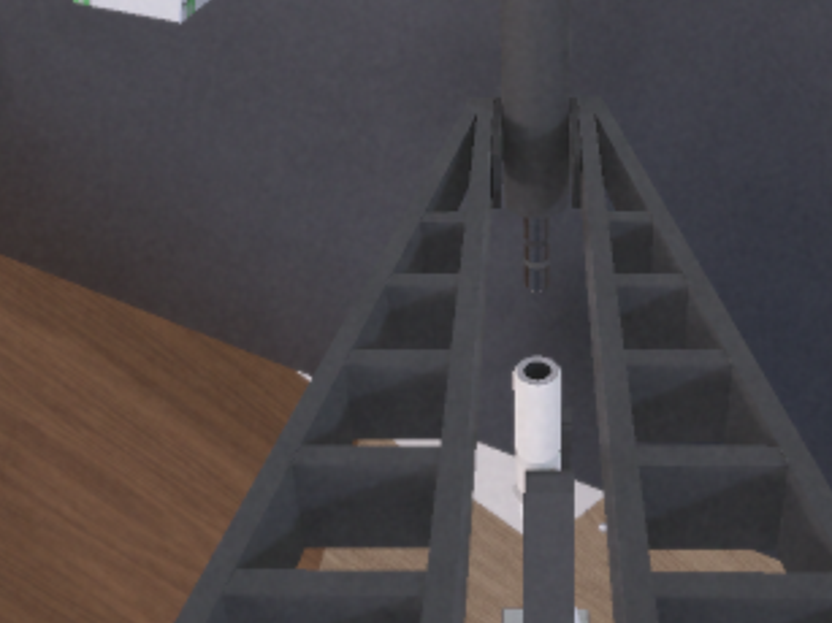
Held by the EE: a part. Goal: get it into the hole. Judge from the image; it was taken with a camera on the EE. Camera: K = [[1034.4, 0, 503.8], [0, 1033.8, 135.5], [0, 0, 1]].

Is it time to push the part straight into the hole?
Yes. It's lined up and straight, so slide it straight in.
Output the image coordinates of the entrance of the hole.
(537, 370)
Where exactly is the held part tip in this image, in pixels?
(536, 286)
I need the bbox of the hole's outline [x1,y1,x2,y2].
[523, 361, 551, 380]
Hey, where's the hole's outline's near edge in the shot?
(537, 380)
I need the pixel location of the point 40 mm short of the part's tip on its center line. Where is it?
(535, 20)
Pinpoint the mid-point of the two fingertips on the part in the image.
(535, 122)
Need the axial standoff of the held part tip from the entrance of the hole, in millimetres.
15.3 mm
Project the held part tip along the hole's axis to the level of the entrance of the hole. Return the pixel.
(537, 370)
